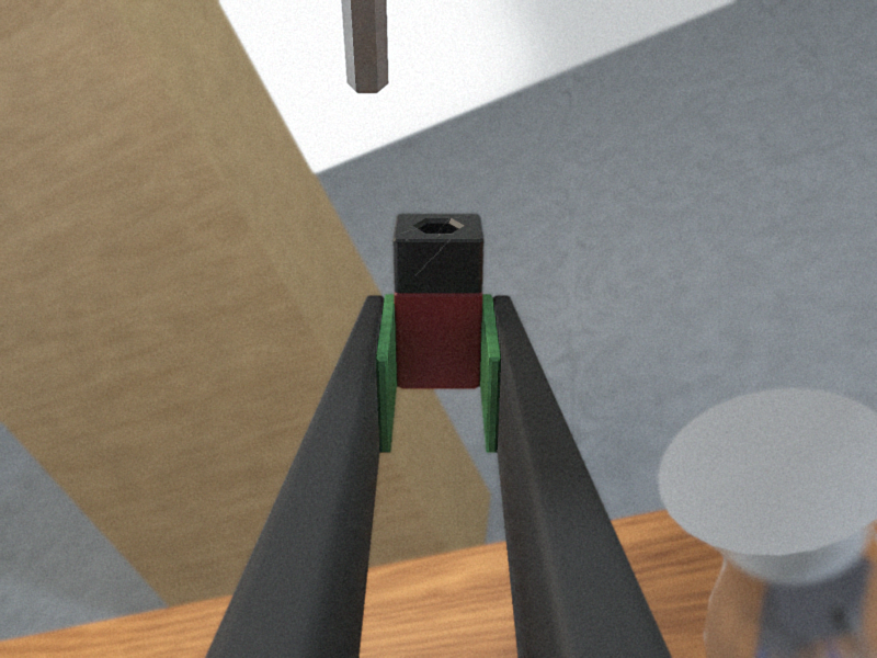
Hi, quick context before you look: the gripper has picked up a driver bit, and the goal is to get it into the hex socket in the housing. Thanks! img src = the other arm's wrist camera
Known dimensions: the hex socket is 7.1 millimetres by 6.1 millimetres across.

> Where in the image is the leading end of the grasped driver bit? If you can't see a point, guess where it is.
(367, 86)
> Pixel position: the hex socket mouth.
(438, 225)
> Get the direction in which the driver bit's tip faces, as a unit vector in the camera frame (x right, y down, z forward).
[-0.02, 0.69, 0.73]
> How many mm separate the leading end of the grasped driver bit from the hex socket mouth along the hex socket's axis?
21.3 mm
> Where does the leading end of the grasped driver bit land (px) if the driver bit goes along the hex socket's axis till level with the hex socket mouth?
(373, 215)
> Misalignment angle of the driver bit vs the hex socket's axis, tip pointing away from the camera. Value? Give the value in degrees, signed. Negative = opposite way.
20
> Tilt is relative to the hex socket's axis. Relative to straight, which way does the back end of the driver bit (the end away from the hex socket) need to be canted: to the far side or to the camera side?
Far side
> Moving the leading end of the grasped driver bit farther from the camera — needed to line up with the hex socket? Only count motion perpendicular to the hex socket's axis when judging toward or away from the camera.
No
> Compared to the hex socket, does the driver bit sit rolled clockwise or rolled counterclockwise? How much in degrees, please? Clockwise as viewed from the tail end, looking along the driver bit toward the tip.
1° counterclockwise
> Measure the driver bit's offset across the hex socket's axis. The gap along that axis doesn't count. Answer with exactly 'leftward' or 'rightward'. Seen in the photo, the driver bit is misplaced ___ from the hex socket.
leftward
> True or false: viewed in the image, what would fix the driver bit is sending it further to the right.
True
